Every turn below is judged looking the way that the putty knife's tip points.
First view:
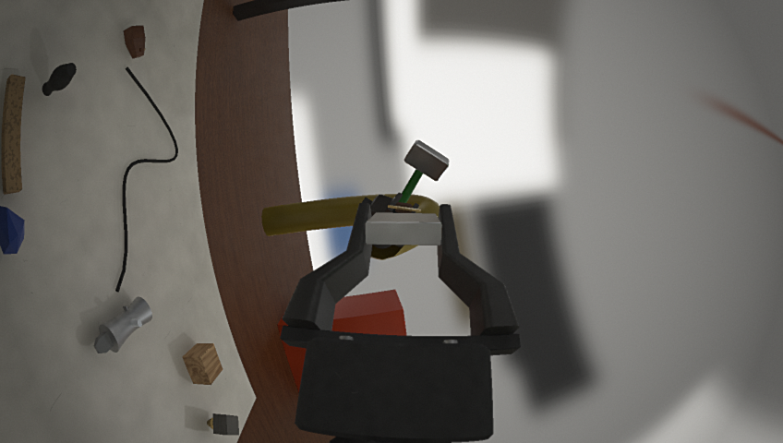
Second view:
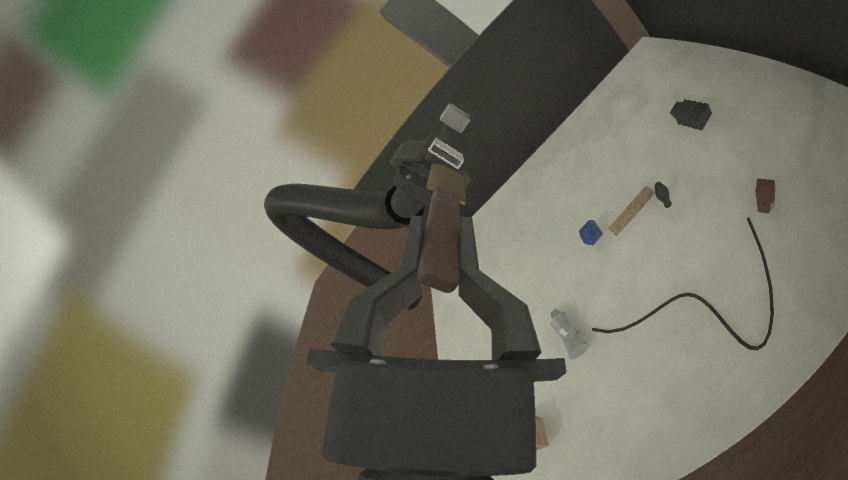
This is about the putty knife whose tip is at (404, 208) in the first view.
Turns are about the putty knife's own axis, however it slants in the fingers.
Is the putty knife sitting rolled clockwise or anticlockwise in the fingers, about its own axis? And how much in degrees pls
Clockwise, 25 deg
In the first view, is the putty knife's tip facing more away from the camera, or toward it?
Toward
